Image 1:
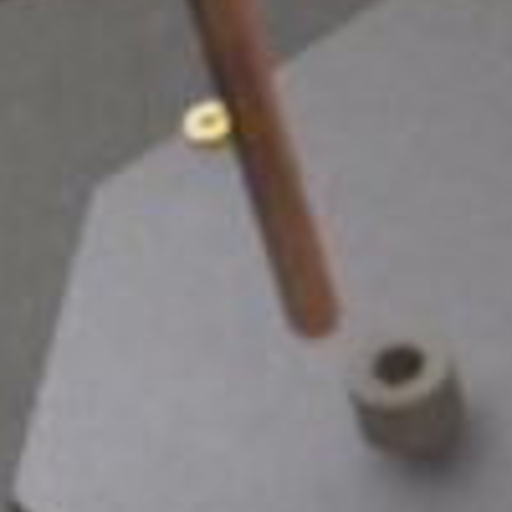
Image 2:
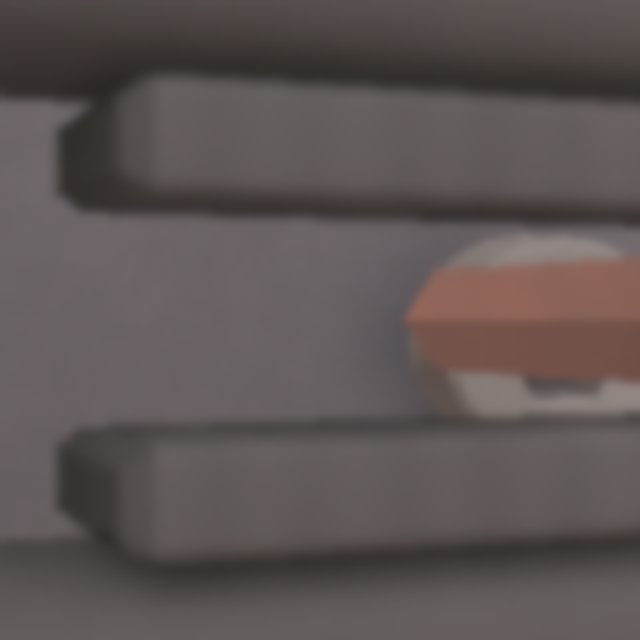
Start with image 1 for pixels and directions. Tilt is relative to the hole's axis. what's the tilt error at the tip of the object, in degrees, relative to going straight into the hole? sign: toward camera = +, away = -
+3°
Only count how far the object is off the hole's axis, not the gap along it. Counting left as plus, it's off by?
7 mm
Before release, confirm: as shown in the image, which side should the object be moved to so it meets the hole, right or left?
Right
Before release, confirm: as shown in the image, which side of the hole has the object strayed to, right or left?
Left
